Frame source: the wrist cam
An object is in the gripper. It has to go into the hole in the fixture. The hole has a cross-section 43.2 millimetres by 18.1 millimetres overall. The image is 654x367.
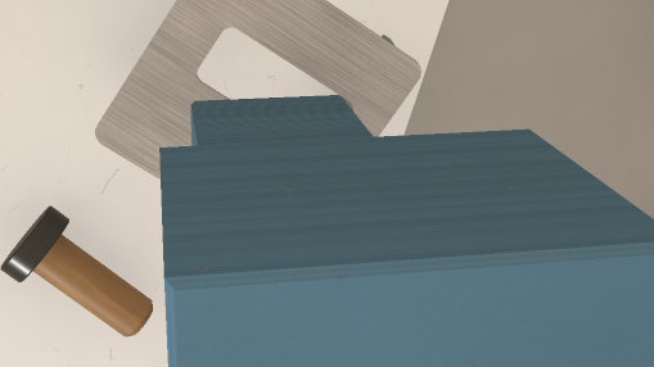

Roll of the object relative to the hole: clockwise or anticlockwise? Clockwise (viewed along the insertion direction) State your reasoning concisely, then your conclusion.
Across its tip, its midline runs from [195, 128] to [337, 121]
Matched to the hole, that would run from [206, 88] to [325, 159]
So it's rolled about 34° anticlockwise
Final answer: anticlockwise

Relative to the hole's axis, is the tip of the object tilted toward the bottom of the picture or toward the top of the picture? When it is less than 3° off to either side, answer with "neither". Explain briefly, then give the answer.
Tip at [267, 124]
50 mm back along its center line: [296, 190]
If it were straight, that would be at [266, 190]
The difference has a component of 1.6 px toward the bottom of the picture
At about 4.4 px/mm, that's 1.6 / 4.4 = 0.4 mm
Its back end leans asin(0.4 / 50) = 0° that way
Final answer: neither

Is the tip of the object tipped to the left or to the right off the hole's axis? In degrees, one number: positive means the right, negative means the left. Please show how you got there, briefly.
Tip at [267, 124]
50 mm back along its center line: [296, 190]
If it were straight, that would be at [266, 190]
The difference has a component of 30.1 px to the right
At about 4.68 px/mm, that's 30.1 / 4.68 = 6.4 mm
Its back end leans asin(6.4 / 50) = 7° that way, so its tip points to the left
Final answer: -7

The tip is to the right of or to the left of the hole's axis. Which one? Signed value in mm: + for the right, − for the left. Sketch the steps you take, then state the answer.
Tip at [267, 124], hole at [275, 92]
Gap along the axis ≈ 14.0 mm
Pushed straight in, it lands at [267, 110]
Its miss has a component of 8.1 px to the left
Scale that way ≈ 3.57 px/mm
Offset = 8.1 / 3.57 = 2.3 mm
Final answer: -2.3

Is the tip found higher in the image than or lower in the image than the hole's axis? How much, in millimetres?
lower, 5.4 mm

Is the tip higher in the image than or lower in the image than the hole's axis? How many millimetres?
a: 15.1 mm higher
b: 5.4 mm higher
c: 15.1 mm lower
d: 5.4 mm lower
d
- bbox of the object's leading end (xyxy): [194, 98, 338, 151]
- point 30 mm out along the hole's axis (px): [276, 121]
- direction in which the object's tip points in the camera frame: [-0.17, -0.27, 0.95]
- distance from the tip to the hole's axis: 5.9 mm
